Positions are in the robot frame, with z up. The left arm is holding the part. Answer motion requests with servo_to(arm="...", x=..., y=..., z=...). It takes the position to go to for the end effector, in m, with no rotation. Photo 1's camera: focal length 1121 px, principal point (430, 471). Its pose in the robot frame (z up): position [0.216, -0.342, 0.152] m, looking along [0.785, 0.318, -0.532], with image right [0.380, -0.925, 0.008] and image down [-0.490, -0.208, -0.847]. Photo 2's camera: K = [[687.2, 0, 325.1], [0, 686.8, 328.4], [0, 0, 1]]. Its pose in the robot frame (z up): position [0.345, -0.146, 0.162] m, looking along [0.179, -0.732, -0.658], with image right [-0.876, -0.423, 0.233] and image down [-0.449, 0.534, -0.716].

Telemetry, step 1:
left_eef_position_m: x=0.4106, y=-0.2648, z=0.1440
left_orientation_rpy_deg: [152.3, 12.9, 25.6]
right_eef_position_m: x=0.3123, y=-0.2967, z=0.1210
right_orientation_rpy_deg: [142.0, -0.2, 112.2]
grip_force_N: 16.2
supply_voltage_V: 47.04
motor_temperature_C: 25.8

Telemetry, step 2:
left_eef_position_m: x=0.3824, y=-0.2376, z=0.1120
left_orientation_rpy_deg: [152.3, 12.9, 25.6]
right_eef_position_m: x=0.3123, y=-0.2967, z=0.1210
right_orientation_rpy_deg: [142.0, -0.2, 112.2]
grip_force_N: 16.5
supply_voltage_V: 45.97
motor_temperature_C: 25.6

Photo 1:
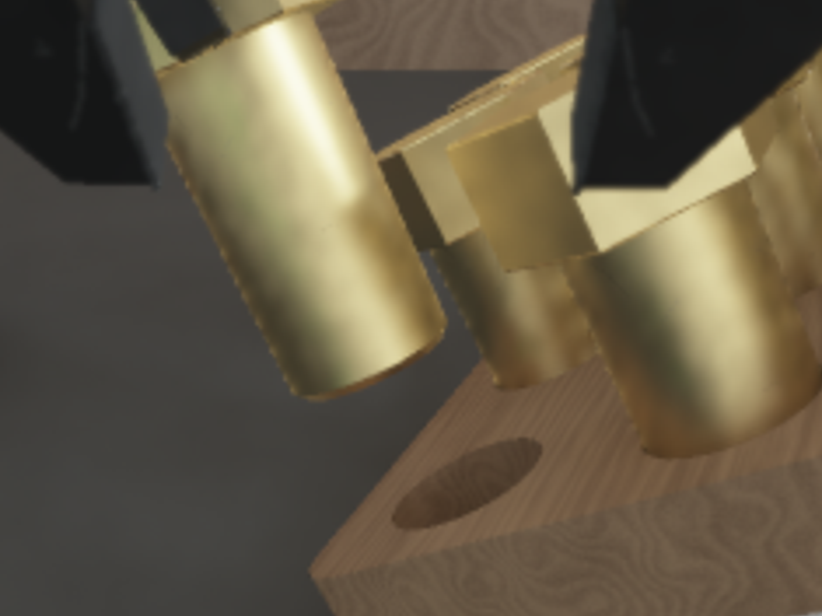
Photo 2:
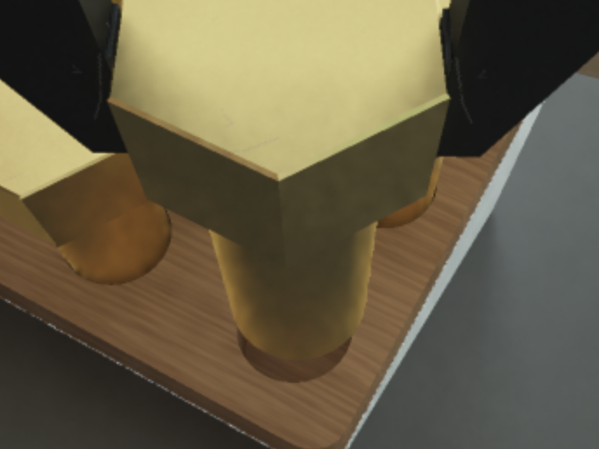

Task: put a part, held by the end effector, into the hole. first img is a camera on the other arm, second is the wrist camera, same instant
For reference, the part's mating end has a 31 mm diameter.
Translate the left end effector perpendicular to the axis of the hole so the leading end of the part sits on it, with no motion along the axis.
servo_to(arm="left", x=0.3868, y=-0.2401, z=0.1134)
